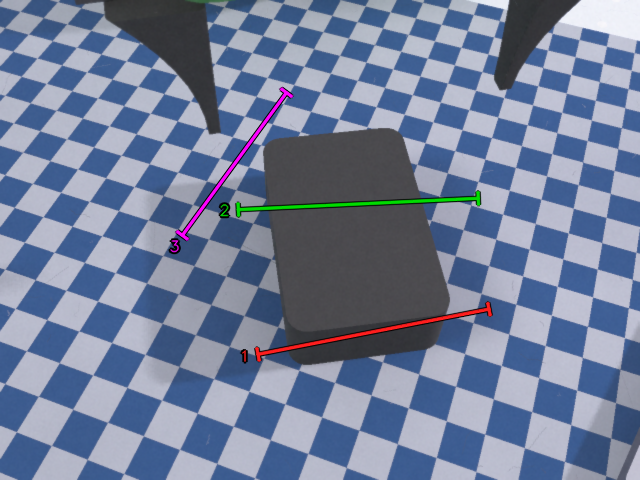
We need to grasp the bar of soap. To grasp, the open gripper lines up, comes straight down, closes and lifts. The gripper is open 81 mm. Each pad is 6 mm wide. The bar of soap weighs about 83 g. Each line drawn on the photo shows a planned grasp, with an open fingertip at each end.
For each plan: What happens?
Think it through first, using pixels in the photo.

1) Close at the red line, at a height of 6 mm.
Open fingertips: [258, 354] and [488, 309]
Way in: clear.
The fingers overlap it by 18 mm from their tips.
Width at the pads: 52 mm
Once gripped, the pads press on it head-on.
Weight: about 83 g
Center of mass: [348, 239], 35 mm horizontally from the middle of where it's gripped
The pads can hold that.
Answer: It's held firmly, and lifts cleanly.
